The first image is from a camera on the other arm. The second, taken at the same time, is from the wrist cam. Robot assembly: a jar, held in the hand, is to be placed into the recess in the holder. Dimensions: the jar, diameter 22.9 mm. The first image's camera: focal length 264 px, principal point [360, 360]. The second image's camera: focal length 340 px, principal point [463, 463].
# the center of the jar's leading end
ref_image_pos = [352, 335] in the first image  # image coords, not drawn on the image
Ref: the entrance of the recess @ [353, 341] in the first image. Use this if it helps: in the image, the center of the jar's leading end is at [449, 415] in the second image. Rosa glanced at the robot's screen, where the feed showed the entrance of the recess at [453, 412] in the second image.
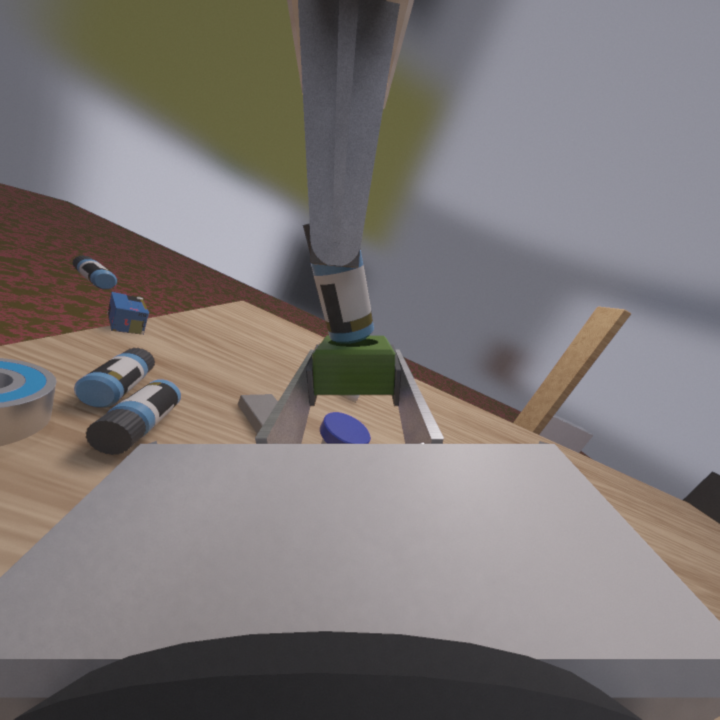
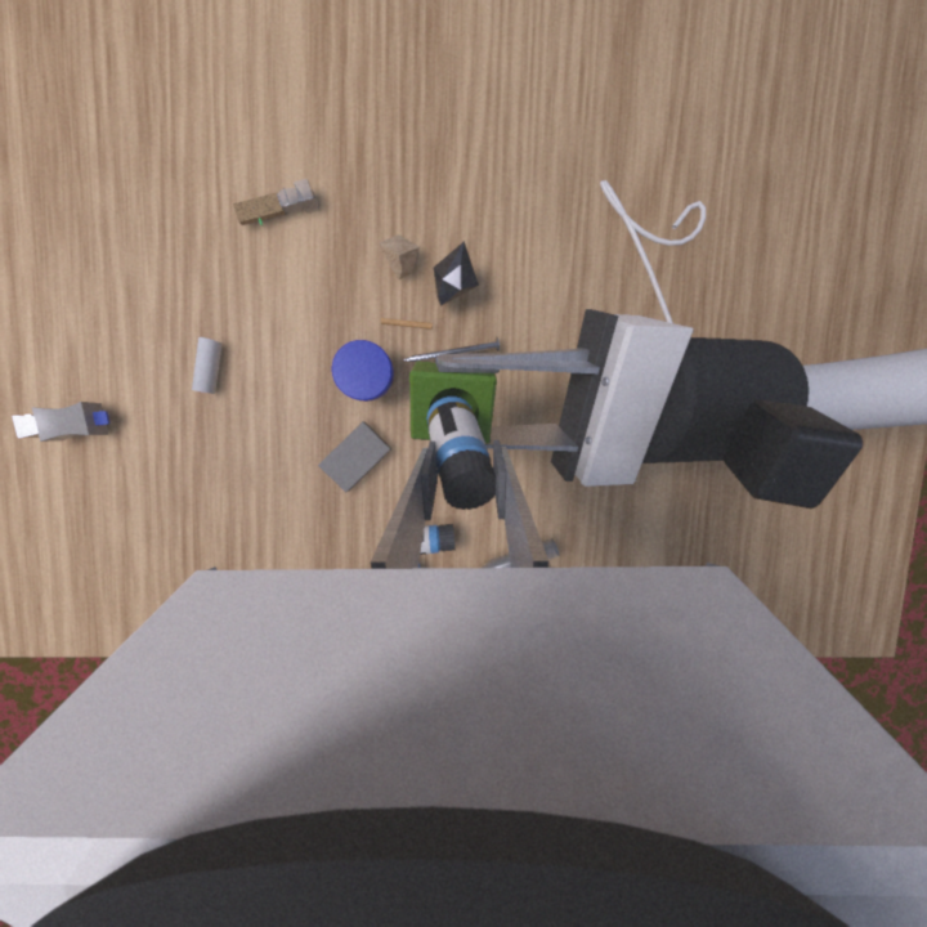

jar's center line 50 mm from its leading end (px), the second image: [469, 485]
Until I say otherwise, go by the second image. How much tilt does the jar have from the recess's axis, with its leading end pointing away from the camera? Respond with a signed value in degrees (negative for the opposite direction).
-10
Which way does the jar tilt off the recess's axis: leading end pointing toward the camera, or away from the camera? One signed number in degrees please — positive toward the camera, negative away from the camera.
+10
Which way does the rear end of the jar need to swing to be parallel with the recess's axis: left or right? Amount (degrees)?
left, 13 degrees
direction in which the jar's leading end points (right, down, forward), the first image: [0.18, 0.88, 0.45]
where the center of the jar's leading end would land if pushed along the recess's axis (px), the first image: [352, 341]
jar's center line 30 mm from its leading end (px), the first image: [339, 275]
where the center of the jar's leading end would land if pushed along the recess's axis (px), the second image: [449, 413]
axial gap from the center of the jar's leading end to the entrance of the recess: 2.8 mm
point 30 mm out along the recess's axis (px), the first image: [353, 279]
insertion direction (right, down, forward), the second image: [0.01, -0.51, 0.86]
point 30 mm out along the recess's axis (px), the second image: [451, 438]
